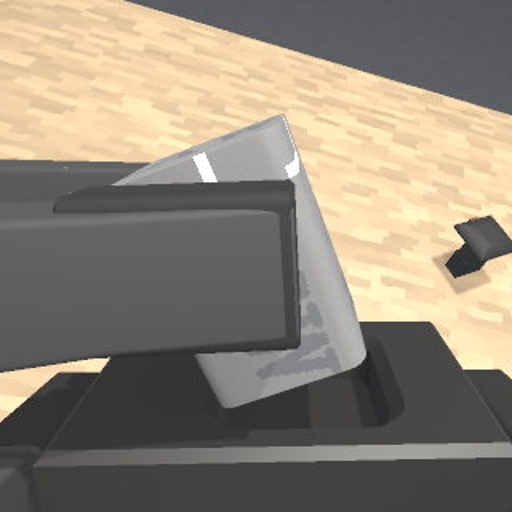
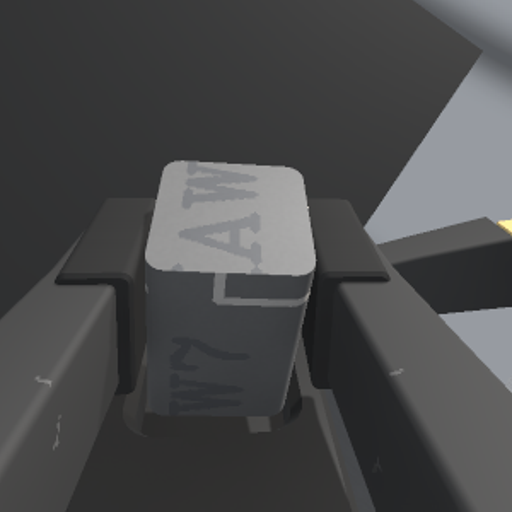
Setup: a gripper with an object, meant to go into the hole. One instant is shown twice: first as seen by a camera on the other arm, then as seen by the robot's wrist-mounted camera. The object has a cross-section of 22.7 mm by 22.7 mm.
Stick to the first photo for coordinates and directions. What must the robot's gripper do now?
Swing the object's rear end 21° to the right and 3° further from the camera, pivoting on its leading end. Move the object 2 mm to the right. Then slide it straight in.
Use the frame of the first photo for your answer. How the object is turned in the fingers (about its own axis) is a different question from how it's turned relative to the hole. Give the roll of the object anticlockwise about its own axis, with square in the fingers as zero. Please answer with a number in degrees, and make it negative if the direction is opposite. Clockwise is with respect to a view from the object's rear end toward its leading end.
-1
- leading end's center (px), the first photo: x=292, y=345
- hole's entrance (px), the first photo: x=303, y=370
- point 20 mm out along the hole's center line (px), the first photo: x=305, y=256
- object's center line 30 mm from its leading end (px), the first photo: x=216, y=172
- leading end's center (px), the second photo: x=219, y=350
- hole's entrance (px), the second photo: x=214, y=368
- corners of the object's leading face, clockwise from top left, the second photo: x=164, y=295, x=277, y=299, x=286, y=416, x=145, y=415
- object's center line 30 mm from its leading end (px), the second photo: x=231, y=230
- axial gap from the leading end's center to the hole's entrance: 5 mm
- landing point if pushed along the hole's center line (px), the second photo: x=219, y=375
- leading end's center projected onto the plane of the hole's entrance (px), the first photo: x=292, y=372
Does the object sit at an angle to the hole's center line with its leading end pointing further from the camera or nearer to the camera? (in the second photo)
further
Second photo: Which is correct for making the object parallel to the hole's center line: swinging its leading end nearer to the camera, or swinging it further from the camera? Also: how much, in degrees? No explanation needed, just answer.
nearer, 22°
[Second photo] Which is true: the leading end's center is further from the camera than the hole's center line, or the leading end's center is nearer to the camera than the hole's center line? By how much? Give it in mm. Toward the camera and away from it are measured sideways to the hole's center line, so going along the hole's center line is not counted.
nearer, 2 mm
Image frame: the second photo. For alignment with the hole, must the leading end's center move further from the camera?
yes
